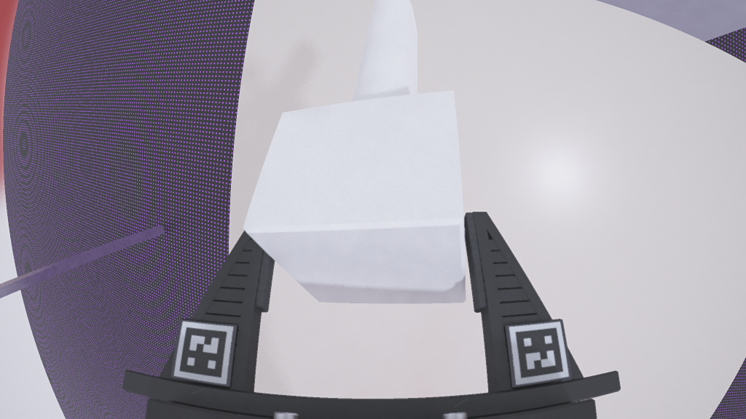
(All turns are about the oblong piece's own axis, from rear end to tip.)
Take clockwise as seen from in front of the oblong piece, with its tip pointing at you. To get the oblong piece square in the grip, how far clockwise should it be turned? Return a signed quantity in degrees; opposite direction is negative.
-14

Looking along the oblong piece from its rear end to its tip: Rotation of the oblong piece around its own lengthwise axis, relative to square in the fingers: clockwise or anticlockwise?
Anticlockwise
